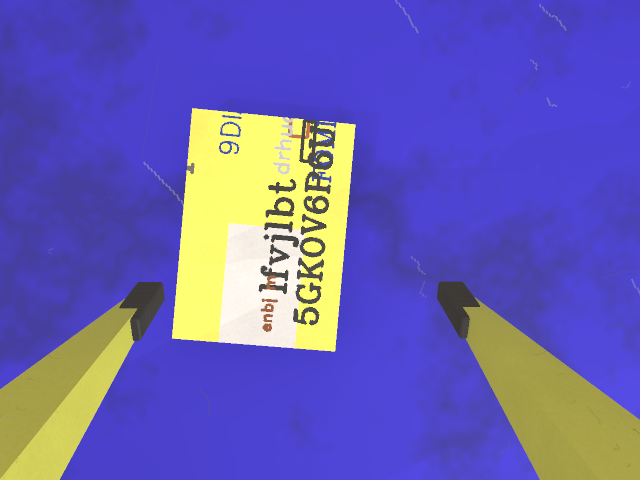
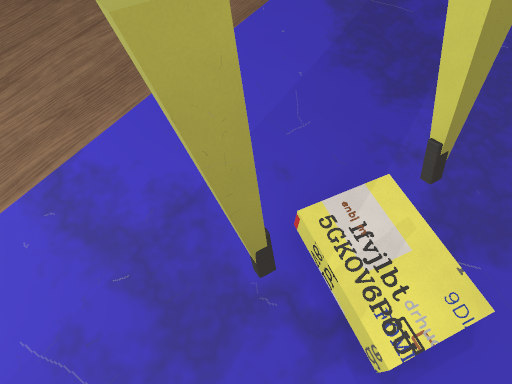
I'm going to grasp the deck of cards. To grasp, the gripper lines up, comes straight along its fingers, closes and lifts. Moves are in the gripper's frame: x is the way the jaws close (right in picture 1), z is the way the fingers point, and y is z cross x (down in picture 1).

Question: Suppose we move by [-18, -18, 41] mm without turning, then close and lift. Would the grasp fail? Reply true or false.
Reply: false

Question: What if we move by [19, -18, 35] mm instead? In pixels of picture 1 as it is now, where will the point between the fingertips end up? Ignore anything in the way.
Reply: [351, 208]

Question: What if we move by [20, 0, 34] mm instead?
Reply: [350, 252]
